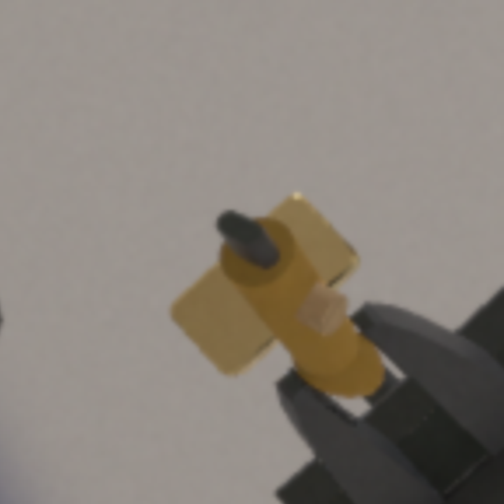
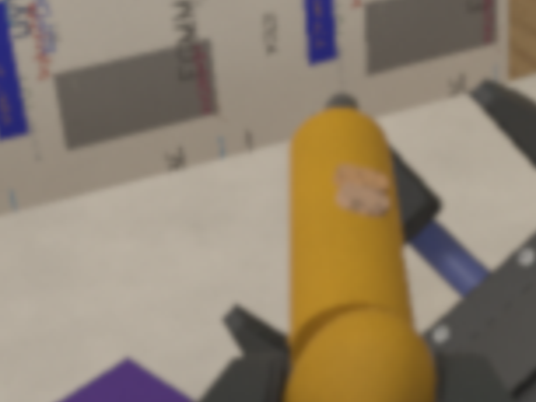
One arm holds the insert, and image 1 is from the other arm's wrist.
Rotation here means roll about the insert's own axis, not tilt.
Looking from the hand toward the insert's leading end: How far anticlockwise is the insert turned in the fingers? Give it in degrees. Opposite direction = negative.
-20
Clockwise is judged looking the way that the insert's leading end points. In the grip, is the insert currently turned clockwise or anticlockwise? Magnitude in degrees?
20 degrees clockwise
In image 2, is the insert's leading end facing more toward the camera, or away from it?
away
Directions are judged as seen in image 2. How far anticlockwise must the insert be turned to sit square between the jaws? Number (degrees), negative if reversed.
20
